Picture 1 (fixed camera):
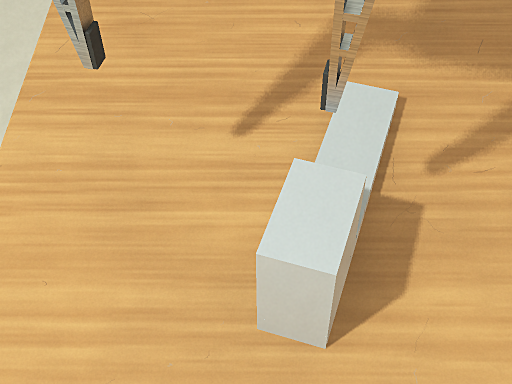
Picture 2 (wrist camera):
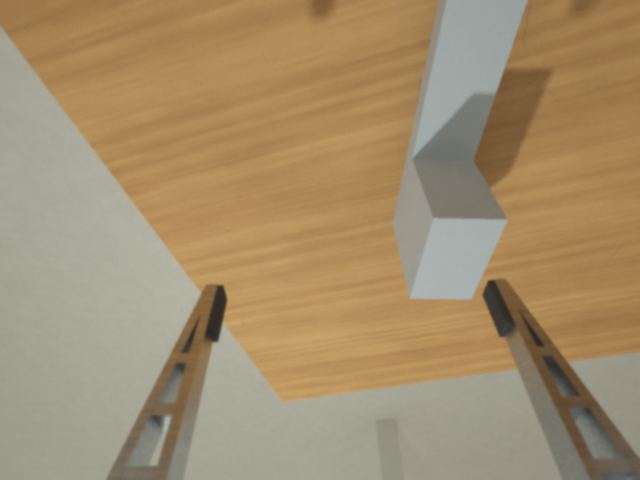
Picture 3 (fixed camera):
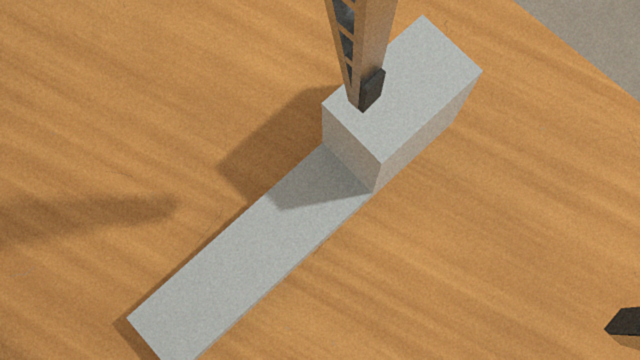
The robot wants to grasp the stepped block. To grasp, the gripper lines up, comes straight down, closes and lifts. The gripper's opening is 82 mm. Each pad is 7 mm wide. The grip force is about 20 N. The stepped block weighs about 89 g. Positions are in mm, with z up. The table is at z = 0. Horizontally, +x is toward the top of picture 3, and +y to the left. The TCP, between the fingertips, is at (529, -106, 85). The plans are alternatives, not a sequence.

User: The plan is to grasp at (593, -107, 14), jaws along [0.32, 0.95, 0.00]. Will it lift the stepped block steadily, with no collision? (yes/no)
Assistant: no

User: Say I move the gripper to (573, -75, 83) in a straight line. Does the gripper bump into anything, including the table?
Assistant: No.

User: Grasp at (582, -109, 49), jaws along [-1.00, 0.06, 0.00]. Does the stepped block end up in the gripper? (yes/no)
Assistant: no

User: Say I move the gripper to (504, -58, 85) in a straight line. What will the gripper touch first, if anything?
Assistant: Nothing

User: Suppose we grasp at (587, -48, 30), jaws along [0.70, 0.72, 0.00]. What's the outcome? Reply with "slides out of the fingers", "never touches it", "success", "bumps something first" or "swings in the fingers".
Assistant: bumps something first

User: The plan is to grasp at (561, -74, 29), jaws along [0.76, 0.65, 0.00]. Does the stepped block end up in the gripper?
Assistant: Yes

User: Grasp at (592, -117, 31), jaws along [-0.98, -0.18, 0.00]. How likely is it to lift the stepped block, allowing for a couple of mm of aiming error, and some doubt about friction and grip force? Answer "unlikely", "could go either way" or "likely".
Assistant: unlikely

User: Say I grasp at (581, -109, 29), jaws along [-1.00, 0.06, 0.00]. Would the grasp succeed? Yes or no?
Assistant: No
